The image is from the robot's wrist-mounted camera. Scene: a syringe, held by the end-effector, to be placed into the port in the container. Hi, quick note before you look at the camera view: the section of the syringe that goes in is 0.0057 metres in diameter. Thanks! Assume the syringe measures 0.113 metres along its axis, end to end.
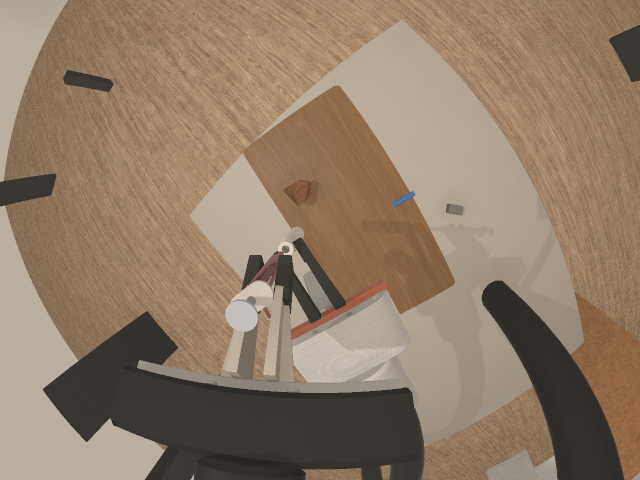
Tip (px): x=280, y=254
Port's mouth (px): x=285, y=249
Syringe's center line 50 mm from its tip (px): x=270, y=270
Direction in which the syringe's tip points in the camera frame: [-0.03, -0.12, 0.99]
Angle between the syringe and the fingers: 38°

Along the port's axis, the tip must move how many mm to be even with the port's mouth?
Unclear when looking along the axis: probably 15 to 37 mm. A side view would settle it.
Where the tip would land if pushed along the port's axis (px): x=284, y=249

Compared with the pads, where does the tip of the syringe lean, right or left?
Left

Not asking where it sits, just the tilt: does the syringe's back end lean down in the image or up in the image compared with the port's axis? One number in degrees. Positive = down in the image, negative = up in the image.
0
